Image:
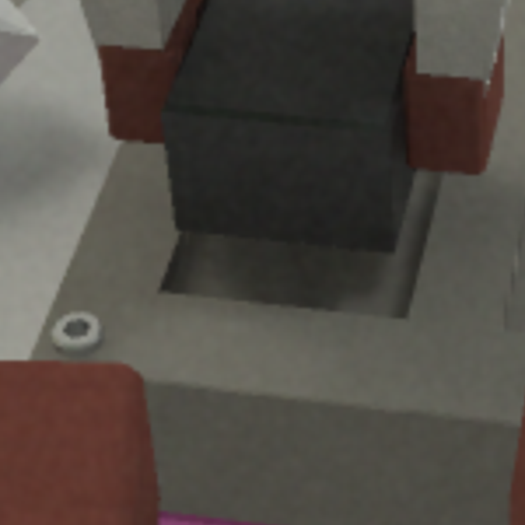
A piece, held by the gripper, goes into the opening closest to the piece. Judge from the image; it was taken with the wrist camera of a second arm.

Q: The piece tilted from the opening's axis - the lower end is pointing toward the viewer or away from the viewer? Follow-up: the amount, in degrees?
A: 0°

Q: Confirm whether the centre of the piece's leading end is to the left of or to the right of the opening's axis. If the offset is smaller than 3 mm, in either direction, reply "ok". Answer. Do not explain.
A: ok

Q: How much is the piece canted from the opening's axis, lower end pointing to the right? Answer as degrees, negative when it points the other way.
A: 0
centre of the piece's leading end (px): (307, 173)
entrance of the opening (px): (308, 219)
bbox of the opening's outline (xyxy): [158, 129, 449, 319]
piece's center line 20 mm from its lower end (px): (299, 55)
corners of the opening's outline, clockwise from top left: (218, 129), (449, 151), (406, 319), (158, 291)
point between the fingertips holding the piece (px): (307, 118)
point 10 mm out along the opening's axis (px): (303, 163)
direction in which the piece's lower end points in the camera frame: [0.03, 0.74, 0.67]
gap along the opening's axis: 7 mm
